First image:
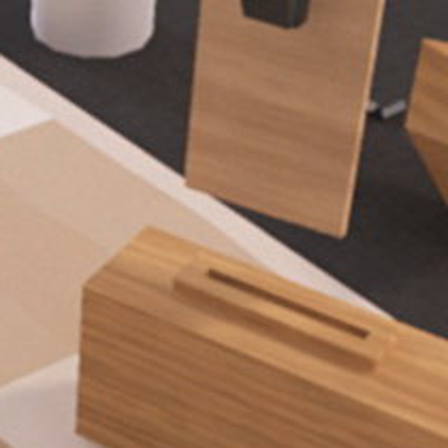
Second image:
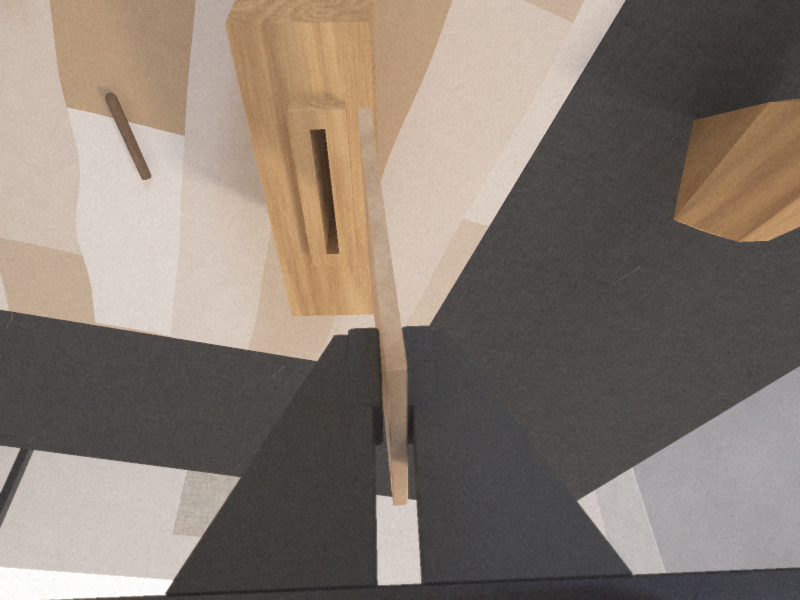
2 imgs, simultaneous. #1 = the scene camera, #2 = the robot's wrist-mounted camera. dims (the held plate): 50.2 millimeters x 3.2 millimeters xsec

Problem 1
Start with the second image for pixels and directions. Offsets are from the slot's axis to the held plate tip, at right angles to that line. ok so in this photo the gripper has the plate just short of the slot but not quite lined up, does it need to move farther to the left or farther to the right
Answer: farther to the left
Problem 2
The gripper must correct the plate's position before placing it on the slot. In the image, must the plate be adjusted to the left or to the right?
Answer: To the left
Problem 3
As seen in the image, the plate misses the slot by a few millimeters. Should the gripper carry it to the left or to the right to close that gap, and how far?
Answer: To the left, 12.9 mm
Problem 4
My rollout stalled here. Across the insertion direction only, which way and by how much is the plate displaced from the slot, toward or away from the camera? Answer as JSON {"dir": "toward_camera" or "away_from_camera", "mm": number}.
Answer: {"dir": "toward_camera", "mm": 18.5}
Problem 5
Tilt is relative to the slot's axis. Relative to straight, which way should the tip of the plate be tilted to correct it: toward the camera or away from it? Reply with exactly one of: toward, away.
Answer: toward
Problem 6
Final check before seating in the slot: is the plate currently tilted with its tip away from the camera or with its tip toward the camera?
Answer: It is tilted with its tip 3° away from the camera.
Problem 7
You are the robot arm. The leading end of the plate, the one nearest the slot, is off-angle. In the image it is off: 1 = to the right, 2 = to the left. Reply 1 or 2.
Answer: 2
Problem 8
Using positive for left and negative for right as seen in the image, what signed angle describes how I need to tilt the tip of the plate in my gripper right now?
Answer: -4°
